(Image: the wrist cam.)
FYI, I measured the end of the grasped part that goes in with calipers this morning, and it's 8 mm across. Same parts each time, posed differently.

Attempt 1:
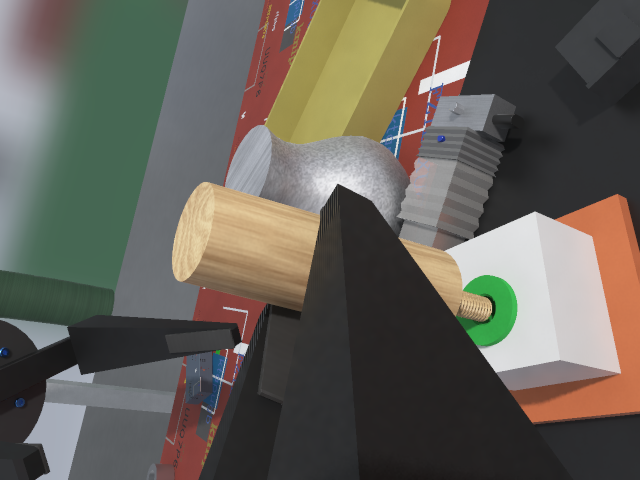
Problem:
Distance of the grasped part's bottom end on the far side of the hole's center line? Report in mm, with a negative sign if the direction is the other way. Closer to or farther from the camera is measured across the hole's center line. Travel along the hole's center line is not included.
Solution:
0.0
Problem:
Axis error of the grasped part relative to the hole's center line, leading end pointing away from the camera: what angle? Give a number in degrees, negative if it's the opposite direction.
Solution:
0
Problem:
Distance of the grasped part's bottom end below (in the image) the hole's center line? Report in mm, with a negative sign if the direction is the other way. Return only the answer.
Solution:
0.0
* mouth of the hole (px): (482, 309)
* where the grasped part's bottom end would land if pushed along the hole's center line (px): (482, 309)

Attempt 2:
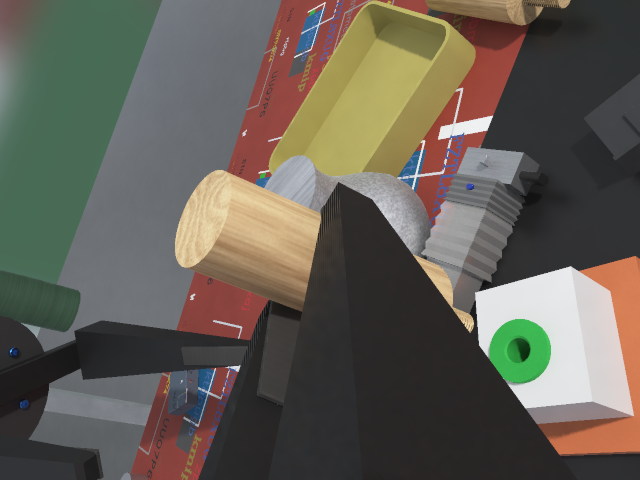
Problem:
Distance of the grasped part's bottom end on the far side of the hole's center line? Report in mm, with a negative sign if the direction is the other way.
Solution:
2.2
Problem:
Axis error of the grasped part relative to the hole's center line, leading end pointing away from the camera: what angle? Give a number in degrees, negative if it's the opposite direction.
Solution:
0
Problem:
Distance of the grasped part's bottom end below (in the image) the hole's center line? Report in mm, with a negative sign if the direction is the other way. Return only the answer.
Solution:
-0.9
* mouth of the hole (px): (517, 349)
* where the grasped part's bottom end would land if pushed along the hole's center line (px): (512, 345)

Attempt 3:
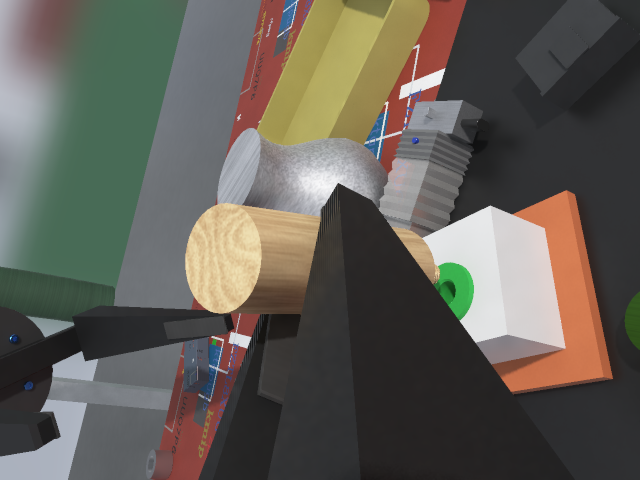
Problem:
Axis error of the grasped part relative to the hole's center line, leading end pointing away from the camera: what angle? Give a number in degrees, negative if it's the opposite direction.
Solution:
22
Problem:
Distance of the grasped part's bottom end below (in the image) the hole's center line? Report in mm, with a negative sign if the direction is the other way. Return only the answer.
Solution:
-4.8
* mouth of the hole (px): (444, 292)
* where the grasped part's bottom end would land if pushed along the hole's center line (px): (447, 279)
